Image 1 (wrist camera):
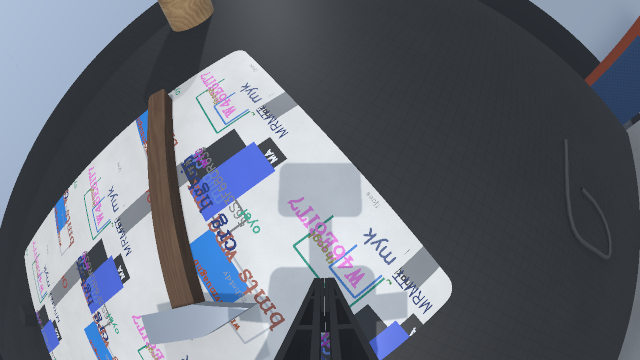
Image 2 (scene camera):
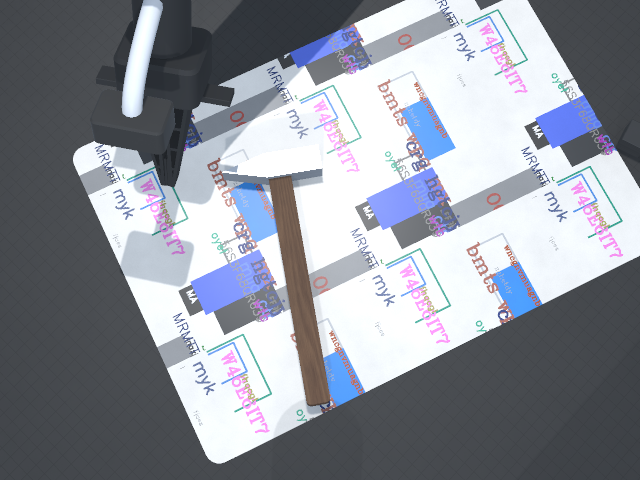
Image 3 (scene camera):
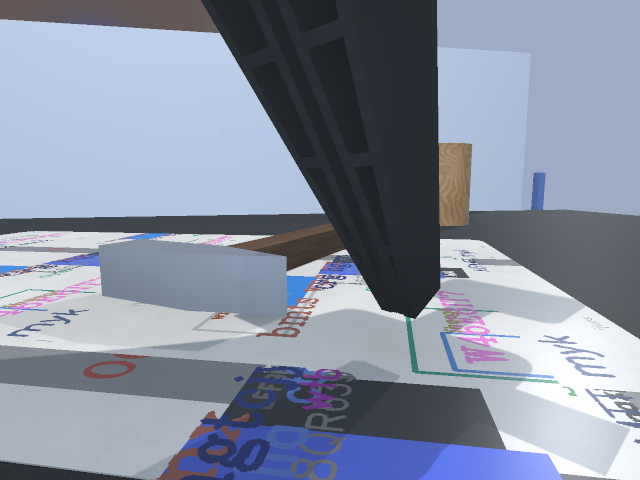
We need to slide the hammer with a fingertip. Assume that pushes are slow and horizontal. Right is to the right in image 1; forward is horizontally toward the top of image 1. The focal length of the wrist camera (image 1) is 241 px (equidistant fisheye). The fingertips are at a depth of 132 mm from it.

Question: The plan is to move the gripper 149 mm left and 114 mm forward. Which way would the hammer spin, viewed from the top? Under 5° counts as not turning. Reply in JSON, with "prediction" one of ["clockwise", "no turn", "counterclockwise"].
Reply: {"prediction": "counterclockwise"}
